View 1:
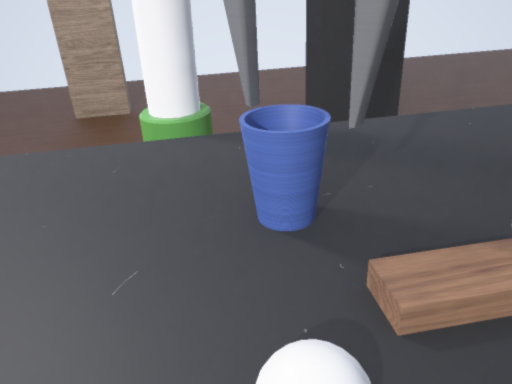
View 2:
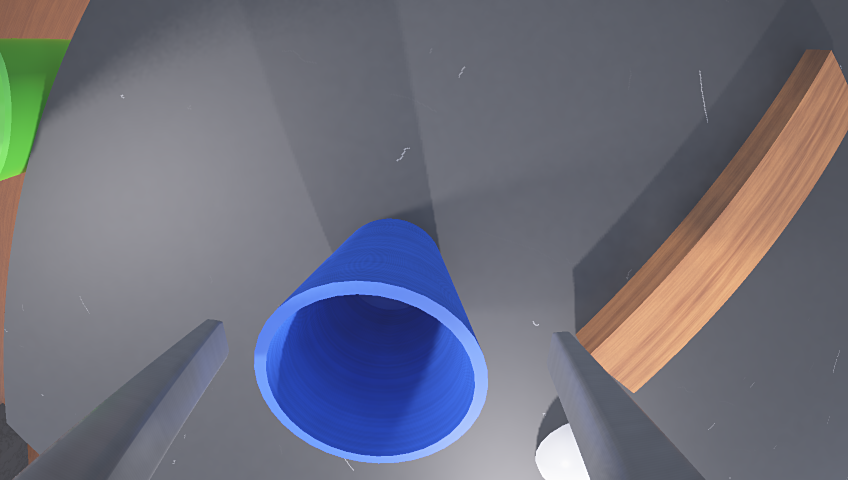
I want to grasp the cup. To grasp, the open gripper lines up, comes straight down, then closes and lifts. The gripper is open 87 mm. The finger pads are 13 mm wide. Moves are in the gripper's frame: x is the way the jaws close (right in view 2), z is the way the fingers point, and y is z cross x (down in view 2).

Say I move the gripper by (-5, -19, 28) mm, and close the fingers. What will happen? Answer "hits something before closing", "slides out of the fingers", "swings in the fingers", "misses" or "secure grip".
slides out of the fingers
